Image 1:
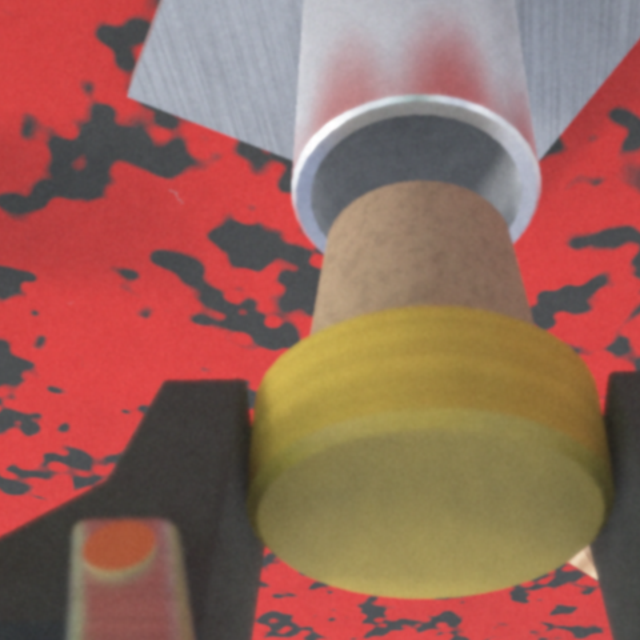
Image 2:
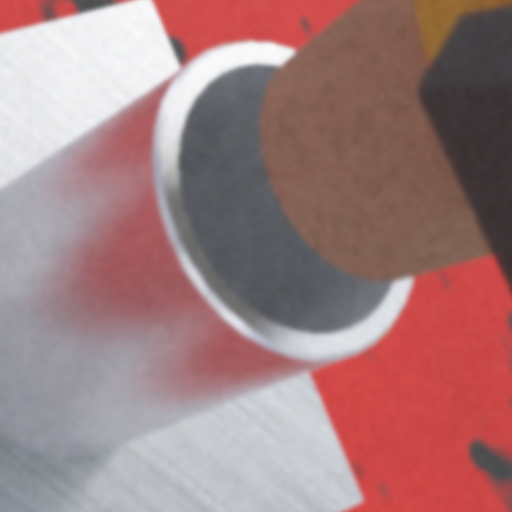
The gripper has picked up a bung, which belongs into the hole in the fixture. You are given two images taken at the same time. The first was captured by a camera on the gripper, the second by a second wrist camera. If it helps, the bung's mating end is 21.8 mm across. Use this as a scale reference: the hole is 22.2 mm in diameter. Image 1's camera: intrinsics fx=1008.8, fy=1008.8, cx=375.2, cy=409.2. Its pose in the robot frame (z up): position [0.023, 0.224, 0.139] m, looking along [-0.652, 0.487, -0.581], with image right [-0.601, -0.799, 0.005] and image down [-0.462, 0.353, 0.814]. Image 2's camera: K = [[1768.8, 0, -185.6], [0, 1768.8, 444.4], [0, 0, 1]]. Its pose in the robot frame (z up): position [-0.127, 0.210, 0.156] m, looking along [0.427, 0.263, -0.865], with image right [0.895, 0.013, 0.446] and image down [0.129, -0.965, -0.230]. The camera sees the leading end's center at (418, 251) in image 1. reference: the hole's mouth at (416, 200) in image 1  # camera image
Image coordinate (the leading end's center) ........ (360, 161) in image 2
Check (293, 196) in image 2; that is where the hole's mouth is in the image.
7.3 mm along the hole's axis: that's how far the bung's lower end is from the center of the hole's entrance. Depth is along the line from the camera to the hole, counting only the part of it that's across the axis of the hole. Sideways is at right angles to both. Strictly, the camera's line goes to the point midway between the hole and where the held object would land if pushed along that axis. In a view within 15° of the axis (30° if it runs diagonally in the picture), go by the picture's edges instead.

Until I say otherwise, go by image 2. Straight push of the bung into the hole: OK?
Yes. It's lined up and straight, so slide it straight in.
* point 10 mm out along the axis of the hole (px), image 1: (418, 270)
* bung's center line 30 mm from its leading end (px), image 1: (429, 510)
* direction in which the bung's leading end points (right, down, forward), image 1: [-0.01, -0.81, 0.58]
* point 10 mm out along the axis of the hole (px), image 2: (388, 147)
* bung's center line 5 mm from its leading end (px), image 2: (410, 135)
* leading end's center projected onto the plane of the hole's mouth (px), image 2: (292, 195)
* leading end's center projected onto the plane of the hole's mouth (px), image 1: (416, 201)

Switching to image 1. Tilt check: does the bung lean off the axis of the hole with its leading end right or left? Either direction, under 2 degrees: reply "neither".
neither

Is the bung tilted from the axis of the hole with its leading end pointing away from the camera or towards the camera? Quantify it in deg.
0 degrees
